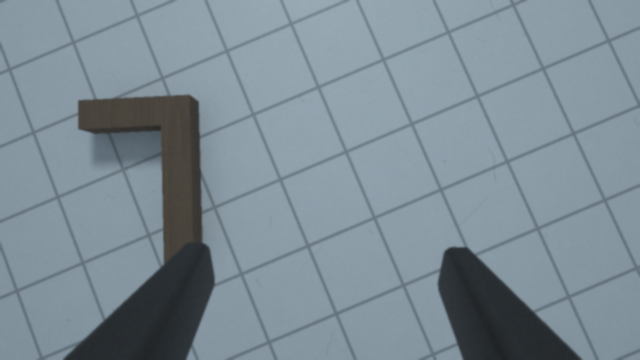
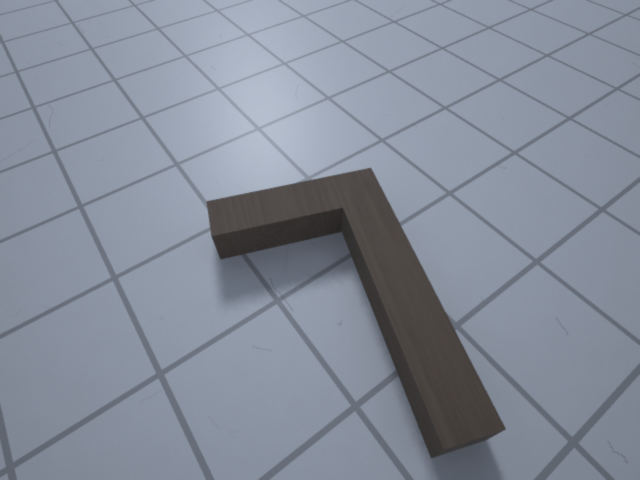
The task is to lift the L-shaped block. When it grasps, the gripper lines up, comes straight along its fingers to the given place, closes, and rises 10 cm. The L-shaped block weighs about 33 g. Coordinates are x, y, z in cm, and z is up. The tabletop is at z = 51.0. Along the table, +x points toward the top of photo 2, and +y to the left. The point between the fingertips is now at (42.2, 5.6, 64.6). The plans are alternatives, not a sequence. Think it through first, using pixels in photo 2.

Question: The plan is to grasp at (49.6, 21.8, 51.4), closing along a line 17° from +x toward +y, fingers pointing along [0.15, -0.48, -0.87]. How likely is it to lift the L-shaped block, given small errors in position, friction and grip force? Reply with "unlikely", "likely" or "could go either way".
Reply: Open fingertips: (244, 134) and (273, 228)
Their height above the table: 0.4 cm
Way in: a finger hits the L-shaped block at (235, 221).
Answer: unlikely

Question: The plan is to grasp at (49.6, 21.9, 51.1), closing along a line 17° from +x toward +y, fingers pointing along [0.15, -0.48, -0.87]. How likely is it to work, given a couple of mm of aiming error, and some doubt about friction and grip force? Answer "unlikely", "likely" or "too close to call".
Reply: Open fingertips: (243, 138) and (271, 232)
Their height above the table: 0.1 cm
Way in: a finger hits the L-shaped block at (226, 221).
Answer: unlikely
